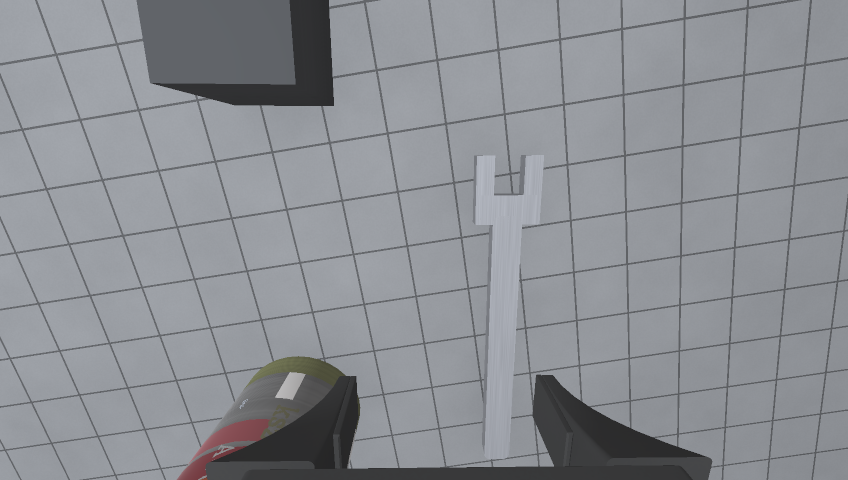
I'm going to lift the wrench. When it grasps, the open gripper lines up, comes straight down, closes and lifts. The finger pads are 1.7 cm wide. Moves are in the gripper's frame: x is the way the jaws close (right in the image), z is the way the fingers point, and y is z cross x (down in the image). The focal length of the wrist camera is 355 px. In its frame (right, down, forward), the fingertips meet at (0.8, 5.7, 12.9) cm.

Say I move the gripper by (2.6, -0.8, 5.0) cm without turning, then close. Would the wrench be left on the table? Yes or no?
Yes

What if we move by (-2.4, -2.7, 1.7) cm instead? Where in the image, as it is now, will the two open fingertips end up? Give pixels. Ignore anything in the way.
(298, 307) and (463, 307)

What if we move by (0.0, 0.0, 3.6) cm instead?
(370, 344) and (509, 344)

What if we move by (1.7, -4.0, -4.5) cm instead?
(395, 373) and (694, 371)

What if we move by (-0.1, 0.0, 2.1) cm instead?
(362, 362) and (514, 361)
